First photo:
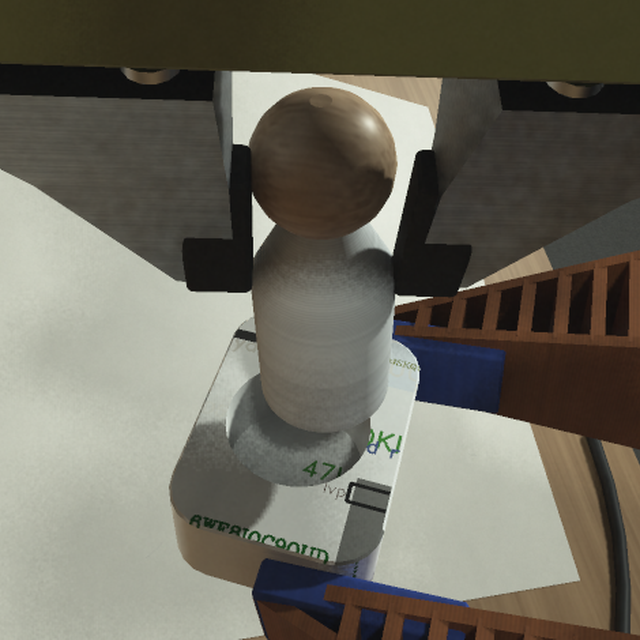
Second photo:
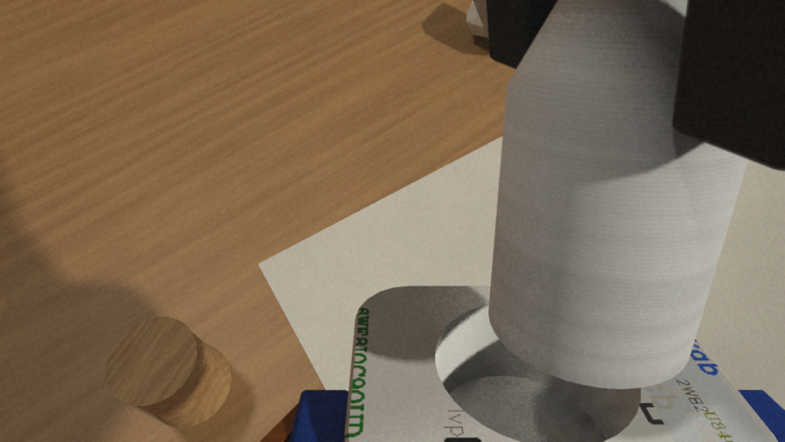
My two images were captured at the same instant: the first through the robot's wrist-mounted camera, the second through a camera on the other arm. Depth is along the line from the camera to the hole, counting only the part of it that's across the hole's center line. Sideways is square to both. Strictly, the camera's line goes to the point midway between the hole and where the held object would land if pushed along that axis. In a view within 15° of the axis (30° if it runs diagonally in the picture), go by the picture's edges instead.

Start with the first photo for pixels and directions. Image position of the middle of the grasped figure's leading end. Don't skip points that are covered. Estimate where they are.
[324, 380]

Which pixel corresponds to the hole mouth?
[298, 422]

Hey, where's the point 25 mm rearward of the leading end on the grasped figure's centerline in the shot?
[323, 279]

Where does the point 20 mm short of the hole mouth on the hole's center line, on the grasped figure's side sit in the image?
[302, 351]

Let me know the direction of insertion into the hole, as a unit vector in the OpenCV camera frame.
[-0.05, 0.67, 0.74]

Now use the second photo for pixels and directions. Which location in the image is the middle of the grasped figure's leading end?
[582, 325]

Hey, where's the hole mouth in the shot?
[533, 362]

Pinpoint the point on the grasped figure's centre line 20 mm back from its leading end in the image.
[612, 158]

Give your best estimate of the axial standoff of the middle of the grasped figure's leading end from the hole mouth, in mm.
9

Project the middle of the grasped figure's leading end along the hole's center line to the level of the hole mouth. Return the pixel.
[569, 381]

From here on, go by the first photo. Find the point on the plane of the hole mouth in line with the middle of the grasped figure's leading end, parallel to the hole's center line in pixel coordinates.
[321, 410]

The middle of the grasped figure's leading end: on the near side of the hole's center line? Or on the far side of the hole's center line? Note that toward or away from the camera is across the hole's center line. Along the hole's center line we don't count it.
far side

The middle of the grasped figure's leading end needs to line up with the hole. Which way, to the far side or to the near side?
near side

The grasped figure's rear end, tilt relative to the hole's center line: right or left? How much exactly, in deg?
4° left

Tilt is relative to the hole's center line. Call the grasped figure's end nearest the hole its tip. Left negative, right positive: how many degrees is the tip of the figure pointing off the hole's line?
4°

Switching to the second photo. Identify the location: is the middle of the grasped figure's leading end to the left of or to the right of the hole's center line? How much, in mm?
5 mm right

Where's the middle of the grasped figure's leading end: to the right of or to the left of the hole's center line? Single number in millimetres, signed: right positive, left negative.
5
